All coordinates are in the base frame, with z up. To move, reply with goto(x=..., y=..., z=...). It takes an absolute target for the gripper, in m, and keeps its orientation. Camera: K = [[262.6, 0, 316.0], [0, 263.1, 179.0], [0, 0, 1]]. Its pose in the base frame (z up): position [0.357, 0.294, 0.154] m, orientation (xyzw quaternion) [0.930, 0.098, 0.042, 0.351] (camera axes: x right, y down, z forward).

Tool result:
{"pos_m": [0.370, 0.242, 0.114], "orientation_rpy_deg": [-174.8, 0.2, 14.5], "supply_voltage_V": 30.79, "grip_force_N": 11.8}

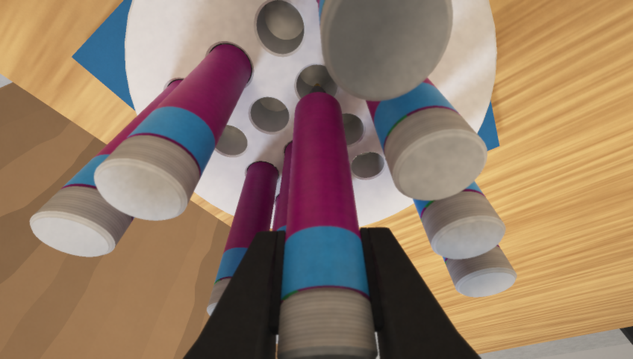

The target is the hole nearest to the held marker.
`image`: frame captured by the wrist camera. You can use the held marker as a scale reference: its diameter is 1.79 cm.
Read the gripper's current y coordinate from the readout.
0.242
